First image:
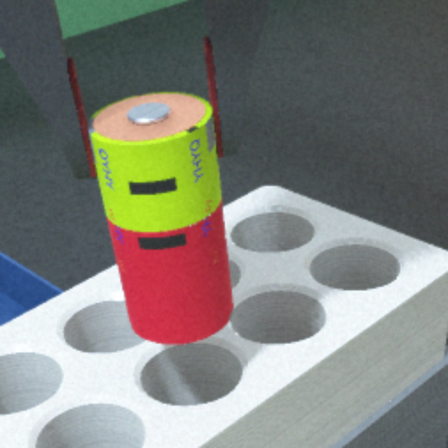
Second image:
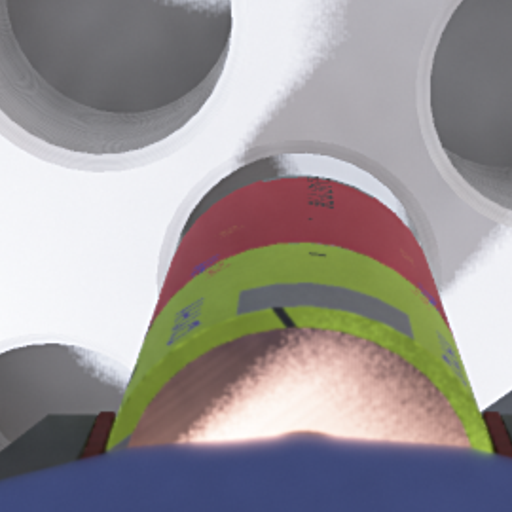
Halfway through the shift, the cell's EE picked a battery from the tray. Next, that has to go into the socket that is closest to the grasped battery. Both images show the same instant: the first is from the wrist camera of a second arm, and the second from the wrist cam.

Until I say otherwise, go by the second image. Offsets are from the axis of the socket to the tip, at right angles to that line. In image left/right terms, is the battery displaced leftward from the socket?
Yes
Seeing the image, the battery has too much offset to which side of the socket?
The left
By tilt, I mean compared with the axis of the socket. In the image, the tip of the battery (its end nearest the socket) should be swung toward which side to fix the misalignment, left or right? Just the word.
left
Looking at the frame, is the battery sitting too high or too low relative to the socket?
Too high
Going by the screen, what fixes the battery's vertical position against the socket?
Bring it lower
